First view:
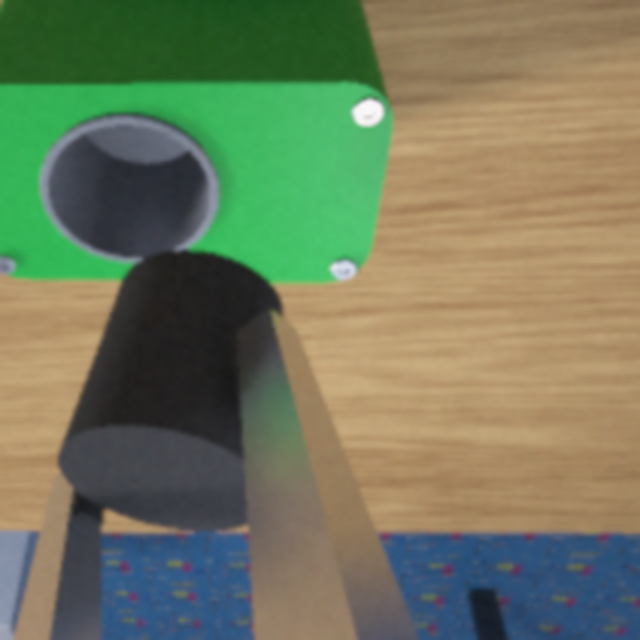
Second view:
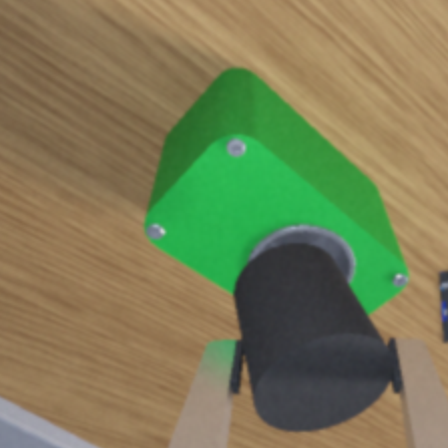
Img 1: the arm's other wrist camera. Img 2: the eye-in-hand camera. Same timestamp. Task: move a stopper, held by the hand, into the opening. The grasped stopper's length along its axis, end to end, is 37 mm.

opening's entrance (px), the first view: (128, 195)
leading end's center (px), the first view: (200, 306)
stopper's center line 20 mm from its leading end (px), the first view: (181, 394)
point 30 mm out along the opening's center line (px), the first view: (114, 293)
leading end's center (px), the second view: (287, 287)
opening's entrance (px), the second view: (301, 271)
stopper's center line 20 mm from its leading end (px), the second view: (306, 335)
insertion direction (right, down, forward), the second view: [-0.09, -0.64, 0.76]
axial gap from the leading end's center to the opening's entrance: 25.9 mm
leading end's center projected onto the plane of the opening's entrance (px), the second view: (282, 235)
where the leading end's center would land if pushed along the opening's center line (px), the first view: (203, 222)
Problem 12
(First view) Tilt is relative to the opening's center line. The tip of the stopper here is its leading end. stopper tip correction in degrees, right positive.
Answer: -7
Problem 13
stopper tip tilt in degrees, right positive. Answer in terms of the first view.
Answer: 7
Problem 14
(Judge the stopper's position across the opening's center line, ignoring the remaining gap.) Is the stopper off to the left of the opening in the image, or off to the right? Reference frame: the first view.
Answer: It's off to the right.
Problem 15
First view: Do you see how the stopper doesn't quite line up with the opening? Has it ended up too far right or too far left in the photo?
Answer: It's ended up too far right.
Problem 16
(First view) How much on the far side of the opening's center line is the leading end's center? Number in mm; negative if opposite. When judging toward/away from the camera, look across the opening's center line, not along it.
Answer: 5.2
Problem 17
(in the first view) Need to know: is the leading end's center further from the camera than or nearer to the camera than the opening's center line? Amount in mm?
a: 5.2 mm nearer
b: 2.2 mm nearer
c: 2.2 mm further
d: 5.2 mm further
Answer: d
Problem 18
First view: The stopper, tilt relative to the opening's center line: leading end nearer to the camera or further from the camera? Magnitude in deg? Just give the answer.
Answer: 8° nearer
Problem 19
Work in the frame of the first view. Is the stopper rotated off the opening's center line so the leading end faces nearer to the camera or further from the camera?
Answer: nearer
